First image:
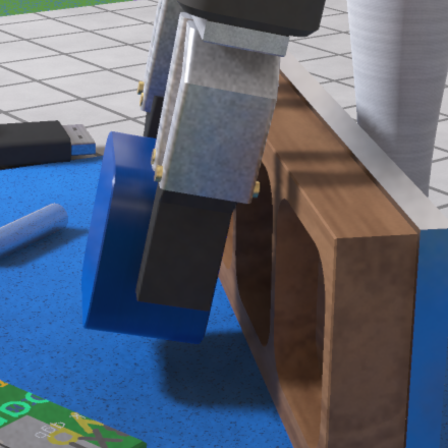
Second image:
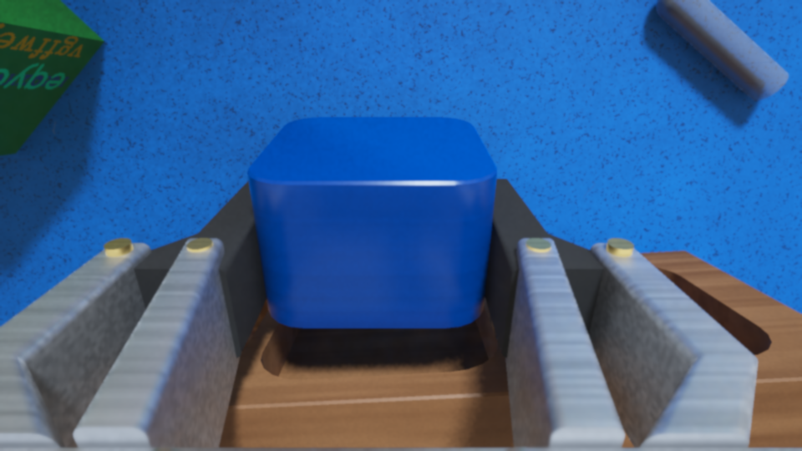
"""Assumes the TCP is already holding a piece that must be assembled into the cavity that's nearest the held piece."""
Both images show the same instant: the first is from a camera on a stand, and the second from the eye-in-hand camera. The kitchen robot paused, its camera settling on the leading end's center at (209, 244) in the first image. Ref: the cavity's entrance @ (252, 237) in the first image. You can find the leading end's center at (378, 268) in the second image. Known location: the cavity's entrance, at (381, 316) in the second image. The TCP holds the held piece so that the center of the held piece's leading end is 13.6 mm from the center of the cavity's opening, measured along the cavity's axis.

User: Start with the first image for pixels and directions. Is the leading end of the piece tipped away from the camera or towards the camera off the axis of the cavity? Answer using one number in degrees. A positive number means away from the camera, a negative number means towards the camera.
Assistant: 1

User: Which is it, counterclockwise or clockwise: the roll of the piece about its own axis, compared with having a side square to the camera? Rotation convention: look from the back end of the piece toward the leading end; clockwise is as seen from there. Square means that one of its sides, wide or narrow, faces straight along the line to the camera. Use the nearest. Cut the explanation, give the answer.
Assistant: Clockwise

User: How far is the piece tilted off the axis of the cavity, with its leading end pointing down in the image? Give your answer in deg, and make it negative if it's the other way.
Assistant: 12

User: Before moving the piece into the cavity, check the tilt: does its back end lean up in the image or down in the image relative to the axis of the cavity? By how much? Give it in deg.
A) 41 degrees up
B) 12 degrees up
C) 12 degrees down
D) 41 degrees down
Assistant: B

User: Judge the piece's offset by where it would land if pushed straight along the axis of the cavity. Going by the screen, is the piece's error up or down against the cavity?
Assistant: The error is down on the screen.

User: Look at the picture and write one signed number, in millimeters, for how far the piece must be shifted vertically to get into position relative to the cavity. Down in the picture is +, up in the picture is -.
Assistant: -1 mm
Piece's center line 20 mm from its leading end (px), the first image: (146, 234)
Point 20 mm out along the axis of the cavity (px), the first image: (189, 241)
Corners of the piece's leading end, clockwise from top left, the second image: (301, 225), (462, 225), (490, 329), (258, 329)
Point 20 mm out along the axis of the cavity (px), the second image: (376, 247)
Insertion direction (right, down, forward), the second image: [0.06, 0.96, 0.27]
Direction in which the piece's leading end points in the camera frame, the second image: [0.00, 0.89, 0.45]
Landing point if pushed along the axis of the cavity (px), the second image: (382, 313)
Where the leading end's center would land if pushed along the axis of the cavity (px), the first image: (252, 242)

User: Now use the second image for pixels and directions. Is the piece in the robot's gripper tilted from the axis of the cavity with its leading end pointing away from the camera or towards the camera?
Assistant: Away

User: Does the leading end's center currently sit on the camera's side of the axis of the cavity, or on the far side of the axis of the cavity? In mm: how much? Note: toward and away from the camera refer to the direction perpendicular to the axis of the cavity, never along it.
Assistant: 2 mm to the far side

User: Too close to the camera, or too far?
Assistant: Too far.
